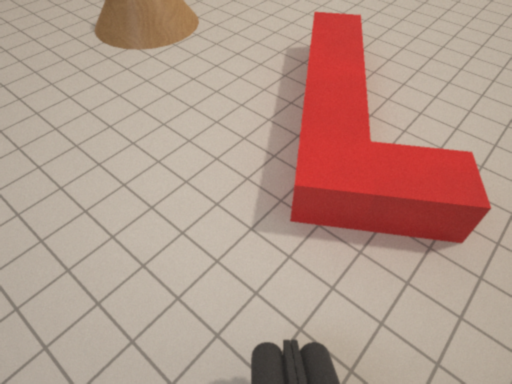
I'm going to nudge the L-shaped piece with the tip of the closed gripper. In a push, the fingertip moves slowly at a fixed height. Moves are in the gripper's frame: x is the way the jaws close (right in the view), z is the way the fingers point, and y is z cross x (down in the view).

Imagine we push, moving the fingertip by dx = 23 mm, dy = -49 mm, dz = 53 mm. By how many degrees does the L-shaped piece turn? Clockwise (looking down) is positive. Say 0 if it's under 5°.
0
